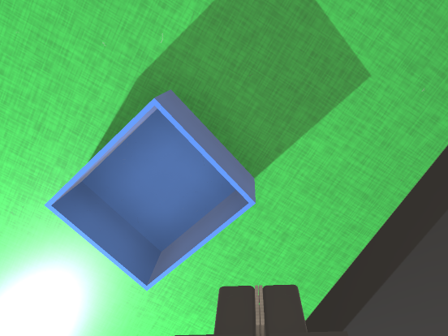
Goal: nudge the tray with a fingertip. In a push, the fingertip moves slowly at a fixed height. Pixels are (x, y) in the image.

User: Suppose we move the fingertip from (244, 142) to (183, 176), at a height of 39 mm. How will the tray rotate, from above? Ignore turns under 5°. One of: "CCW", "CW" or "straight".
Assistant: straight
